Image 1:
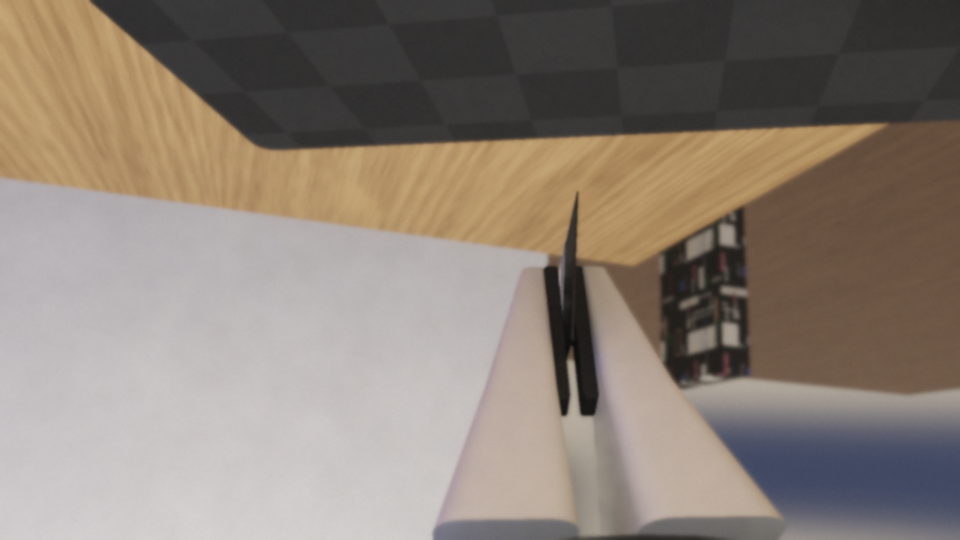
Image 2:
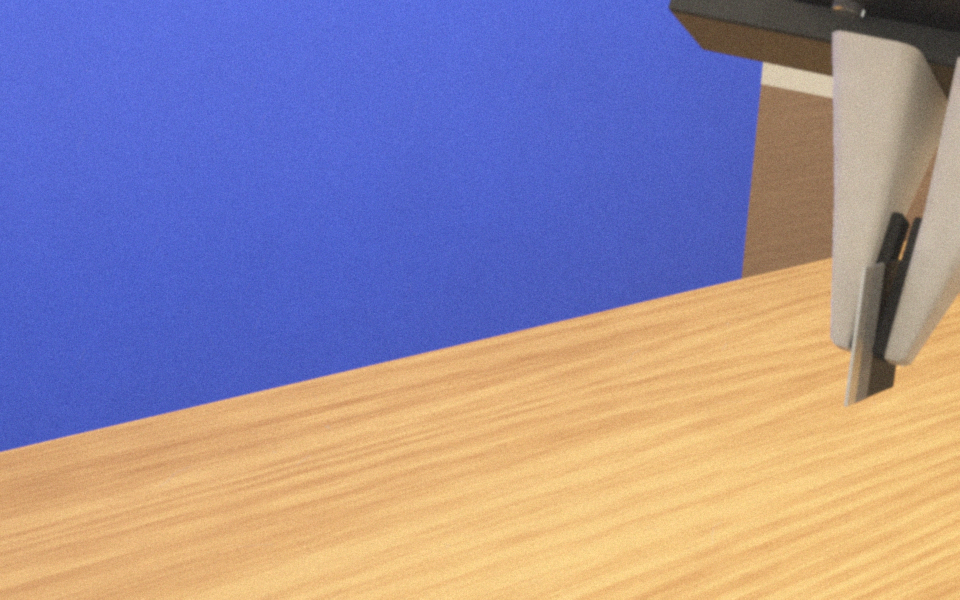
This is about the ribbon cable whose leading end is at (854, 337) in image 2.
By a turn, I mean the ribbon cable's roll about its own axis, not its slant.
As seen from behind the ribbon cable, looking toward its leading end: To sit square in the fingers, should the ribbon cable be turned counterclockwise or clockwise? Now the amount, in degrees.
counterclockwise, 5 degrees
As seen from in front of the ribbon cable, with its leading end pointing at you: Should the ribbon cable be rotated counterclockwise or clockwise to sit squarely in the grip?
clockwise
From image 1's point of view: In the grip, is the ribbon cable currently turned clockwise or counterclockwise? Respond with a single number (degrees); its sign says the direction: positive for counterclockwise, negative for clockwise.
-5
